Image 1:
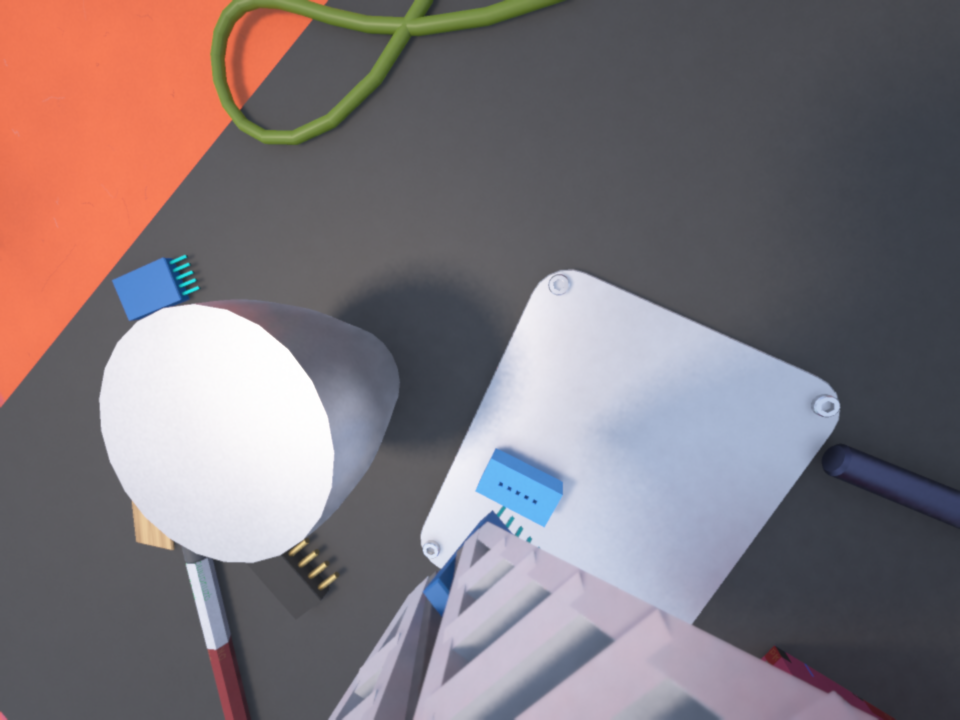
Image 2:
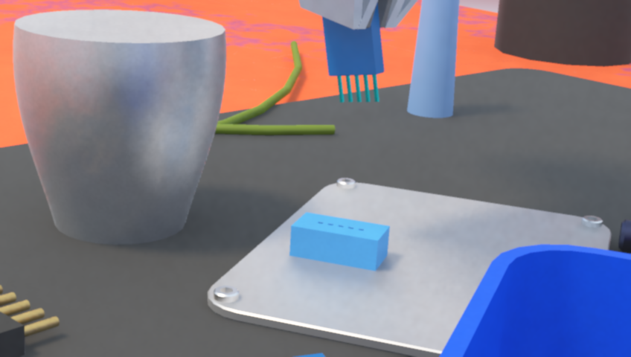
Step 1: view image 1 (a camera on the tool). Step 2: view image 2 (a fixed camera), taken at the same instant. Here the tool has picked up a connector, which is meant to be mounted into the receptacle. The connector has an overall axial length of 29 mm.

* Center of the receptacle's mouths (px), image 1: (517, 493)
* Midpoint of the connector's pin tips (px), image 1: (521, 528)
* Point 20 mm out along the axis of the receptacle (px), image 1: (508, 537)
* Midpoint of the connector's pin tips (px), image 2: (359, 102)
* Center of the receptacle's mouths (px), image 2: (340, 225)
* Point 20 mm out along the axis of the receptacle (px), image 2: (346, 144)
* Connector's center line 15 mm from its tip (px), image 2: (352, 38)
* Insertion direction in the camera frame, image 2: [-0.06, 0.95, 0.29]
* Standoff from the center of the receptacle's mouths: 28.4 mm
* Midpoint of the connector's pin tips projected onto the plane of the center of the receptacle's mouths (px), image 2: (350, 214)
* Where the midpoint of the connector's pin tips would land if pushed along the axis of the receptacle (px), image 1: (531, 466)

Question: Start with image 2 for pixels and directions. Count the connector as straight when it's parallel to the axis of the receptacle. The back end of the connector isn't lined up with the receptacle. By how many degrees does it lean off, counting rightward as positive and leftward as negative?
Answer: -10°

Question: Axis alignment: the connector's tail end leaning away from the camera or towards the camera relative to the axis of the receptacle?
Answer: Away

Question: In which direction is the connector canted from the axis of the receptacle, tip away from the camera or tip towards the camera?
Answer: Towards

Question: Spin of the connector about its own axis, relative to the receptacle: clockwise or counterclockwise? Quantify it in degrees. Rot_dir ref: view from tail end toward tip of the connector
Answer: Clockwise, 19°

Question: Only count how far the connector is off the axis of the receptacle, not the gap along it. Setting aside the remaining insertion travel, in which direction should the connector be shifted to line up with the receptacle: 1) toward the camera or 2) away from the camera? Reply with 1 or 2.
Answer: 1

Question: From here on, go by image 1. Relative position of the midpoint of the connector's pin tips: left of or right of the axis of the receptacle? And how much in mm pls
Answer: Right, 2.2 mm

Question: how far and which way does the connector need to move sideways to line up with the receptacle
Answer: 2.2 mm left
